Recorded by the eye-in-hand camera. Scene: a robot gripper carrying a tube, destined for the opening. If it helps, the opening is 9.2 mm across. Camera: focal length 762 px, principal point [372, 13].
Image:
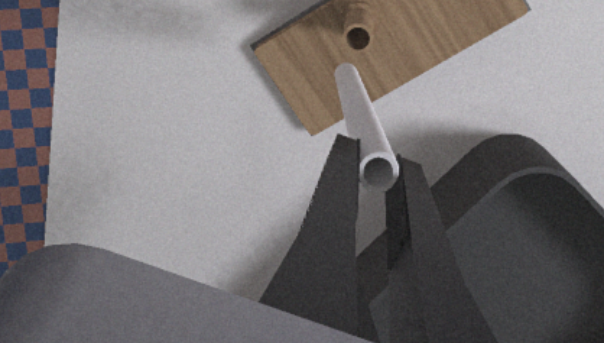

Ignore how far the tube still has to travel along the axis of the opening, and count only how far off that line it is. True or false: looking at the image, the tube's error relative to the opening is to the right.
False
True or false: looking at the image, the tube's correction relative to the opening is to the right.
True
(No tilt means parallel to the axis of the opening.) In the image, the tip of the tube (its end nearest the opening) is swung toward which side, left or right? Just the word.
left
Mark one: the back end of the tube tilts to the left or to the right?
right
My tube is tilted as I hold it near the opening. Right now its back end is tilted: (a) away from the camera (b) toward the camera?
b
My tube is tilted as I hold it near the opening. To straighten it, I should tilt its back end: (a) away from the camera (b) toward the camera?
a
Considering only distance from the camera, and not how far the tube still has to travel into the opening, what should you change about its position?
Move it closer to the camera
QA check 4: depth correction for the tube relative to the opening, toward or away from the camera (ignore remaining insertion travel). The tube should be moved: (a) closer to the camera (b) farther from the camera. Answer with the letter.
a
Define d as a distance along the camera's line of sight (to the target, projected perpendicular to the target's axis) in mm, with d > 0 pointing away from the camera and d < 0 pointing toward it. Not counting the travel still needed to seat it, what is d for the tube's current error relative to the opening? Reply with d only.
11.3
